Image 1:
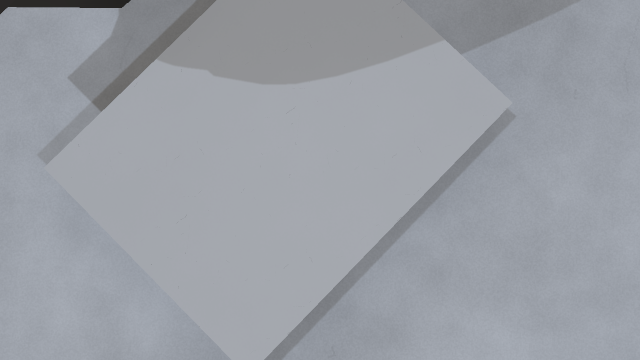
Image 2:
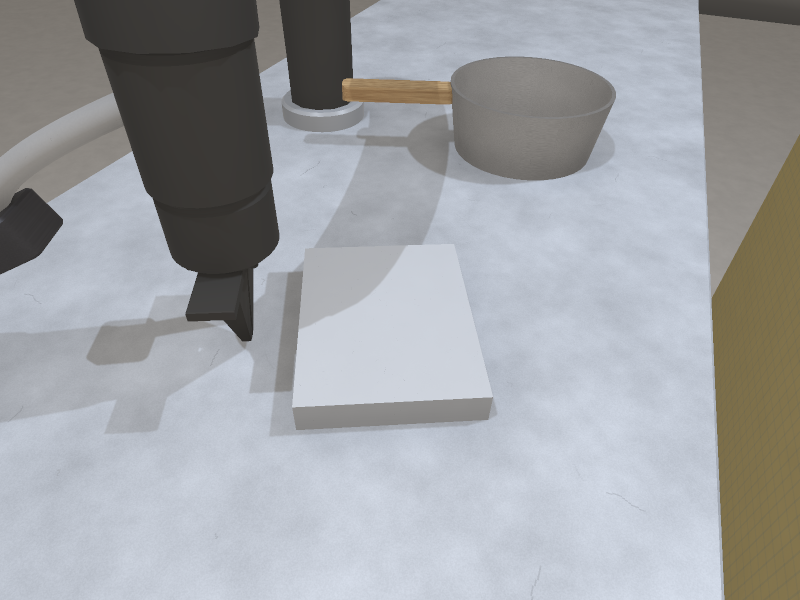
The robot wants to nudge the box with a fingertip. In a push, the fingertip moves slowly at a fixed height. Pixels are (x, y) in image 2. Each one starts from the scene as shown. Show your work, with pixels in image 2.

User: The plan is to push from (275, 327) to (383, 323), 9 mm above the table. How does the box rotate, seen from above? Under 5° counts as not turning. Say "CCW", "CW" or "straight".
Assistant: Center of mass: (386, 324)
Looking along the push, its line passes 2 mm left of the center of mass.
That leaves almost no lever to turn it.
Answer: straight

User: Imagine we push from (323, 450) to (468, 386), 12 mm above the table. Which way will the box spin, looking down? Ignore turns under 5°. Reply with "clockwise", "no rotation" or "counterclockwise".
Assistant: Center of mass: (386, 324)
Looking along the push, its line passes 69 mm right of the center of mass.
Pushing on the right turns it counterclockwise.
Answer: counterclockwise
